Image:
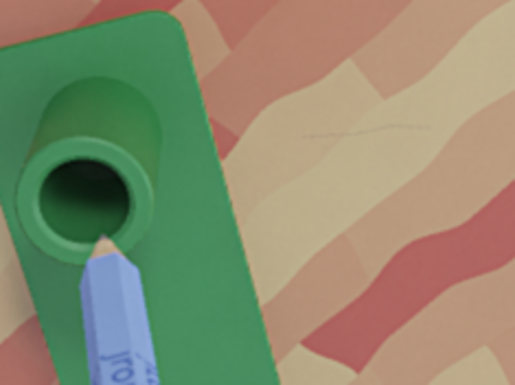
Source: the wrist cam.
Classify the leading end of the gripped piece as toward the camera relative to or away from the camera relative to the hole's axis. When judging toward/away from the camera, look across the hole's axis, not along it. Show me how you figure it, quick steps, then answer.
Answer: Leading end at (103, 237), hole at (83, 203)
Gap along the axis ≈ 12.3 mm
Pushed straight in, it lands at (110, 202)
Its miss has a component of 7.2 px toward the camera
Scale that way ≈ 6.59 px/mm
Offset = 7.2 / 6.59 = 1.1 mm
So: Toward
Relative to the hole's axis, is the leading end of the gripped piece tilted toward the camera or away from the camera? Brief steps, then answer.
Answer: Leading end at (103, 237)
20 mm back along its center line: (115, 320)
If it were straight, that would be at (89, 304)
The difference has a component of 11.9 px away from the camera
At about 7.56 px/mm, that's 11.9 / 7.56 = 1.6 mm
Its rear end leans asin(1.6 / 20) = 5° that way, so its leading end points toward the camera
So: Toward
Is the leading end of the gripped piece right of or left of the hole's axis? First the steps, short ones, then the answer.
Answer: Leading end at (103, 237), hole at (83, 203)
Gap along the axis ≈ 12.3 mm
Pushed straight in, it lands at (110, 202)
Its miss has a component of 25.5 px right
Scale that way ≈ 7.15 px/mm
Offset = 25.5 / 7.15 = 3.6 mm
So: Right
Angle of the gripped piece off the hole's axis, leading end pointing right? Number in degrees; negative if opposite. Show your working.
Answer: Leading end at (103, 237)
20 mm back along its center line: (115, 320)
If it were straight, that would be at (89, 304)
The difference has a component of 28.6 px right
At about 8.43 px/mm, that's 28.6 / 8.43 = 3.4 mm
Its rear end leans asin(3.4 / 20) = 10° that way, so its leading end points left
So: -10
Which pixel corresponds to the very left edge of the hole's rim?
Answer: (38, 194)
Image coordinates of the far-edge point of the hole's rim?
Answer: (74, 245)
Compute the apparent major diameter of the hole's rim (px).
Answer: 93 px
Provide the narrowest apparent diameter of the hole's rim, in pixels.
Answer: 85 px
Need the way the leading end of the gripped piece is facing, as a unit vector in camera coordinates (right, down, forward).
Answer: [-0.11, -0.44, 0.89]
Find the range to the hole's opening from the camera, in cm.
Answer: 19.7 cm
